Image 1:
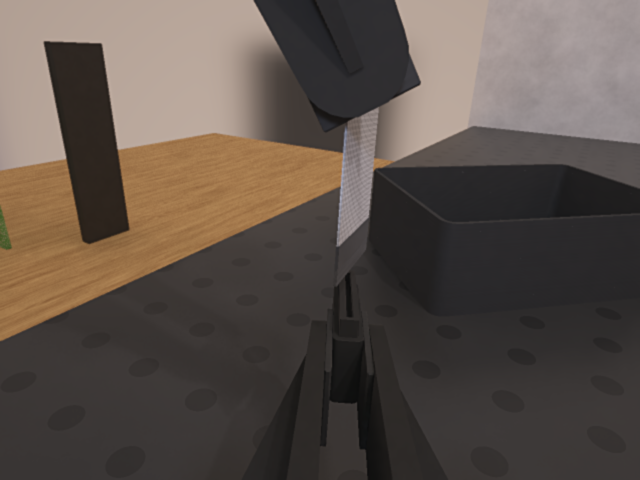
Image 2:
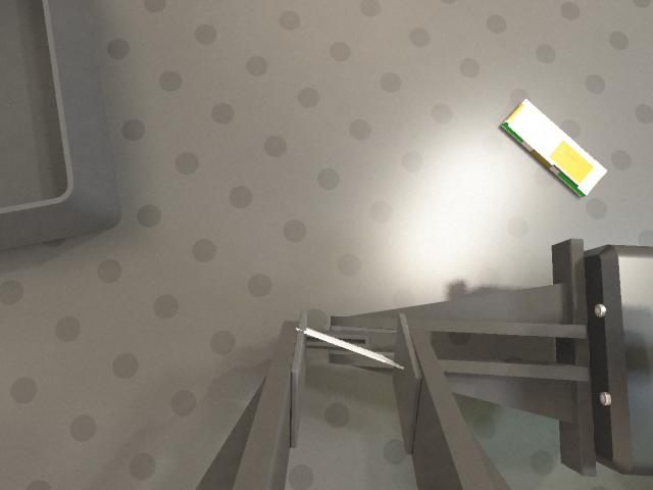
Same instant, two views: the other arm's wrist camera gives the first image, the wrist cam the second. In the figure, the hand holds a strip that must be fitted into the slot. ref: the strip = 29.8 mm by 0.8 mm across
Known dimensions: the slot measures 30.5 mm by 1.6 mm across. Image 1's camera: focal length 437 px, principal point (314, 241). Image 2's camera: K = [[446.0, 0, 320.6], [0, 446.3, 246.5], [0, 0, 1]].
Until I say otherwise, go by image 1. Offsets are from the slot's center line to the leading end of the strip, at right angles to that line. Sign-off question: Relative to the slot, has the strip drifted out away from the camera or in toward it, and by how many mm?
In toward the camera, 6 mm
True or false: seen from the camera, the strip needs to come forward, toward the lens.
False
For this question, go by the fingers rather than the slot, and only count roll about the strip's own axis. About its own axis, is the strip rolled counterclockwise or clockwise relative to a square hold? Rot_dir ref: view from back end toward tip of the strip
Clockwise
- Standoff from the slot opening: 10 mm
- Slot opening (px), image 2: (327, 340)
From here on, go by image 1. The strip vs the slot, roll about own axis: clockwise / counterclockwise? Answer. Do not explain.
Clockwise
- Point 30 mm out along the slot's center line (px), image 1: (356, 188)
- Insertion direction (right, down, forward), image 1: [-0.05, 0.95, 0.31]
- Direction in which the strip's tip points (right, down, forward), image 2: [0.02, 0.18, 0.98]
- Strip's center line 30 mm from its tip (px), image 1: (360, 152)
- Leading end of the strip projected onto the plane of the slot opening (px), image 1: (348, 300)
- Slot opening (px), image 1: (348, 291)
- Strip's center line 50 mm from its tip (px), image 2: (349, 347)
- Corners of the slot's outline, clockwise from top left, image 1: (345, 271), (349, 272), (352, 316), (346, 316)
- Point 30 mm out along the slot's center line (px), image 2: (327, 342)
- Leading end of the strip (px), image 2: (343, 341)
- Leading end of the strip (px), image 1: (351, 265)
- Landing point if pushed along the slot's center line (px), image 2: (342, 341)
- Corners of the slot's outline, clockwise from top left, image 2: (289, 336), (365, 339), (365, 343), (289, 340)
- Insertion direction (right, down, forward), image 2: [0.02, 0.18, 0.98]
